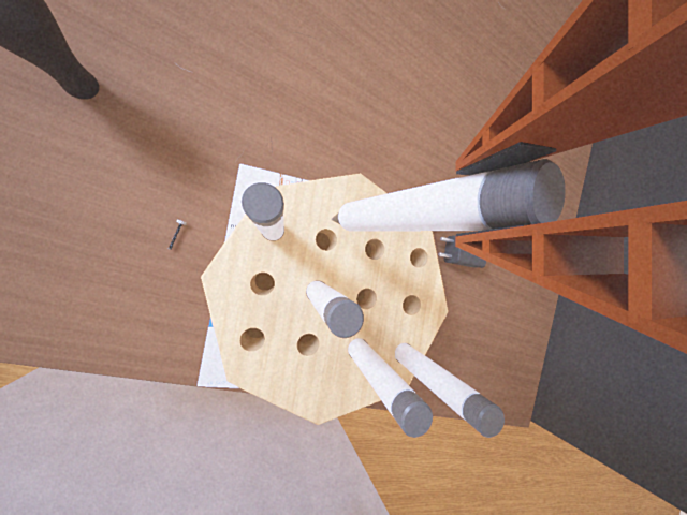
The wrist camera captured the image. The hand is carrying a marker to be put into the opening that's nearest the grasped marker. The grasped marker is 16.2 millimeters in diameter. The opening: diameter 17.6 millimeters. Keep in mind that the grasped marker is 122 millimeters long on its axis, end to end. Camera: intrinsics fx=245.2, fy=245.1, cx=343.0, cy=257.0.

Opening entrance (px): x=326, y=239
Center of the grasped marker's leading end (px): x=332, y=219
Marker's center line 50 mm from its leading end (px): x=373, y=214
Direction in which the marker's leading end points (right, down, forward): [-0.45, -0.09, 0.89]
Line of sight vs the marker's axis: 24.2°
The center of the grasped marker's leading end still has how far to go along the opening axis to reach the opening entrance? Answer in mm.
Hard to tell when looking along the axis: probably 18 to 39 mm. A side view would settle it.
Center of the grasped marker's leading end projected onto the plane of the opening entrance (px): x=324, y=225
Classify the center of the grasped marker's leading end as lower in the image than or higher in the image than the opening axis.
Higher
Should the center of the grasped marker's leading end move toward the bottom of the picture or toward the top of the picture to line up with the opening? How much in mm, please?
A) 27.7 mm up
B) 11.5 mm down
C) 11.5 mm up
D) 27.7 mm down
B
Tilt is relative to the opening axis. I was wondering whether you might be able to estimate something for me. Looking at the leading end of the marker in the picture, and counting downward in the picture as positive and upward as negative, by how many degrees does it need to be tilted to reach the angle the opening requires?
+5.6°
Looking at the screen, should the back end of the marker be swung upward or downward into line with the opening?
upward
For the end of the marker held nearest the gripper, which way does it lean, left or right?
right
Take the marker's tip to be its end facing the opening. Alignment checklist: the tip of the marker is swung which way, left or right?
left
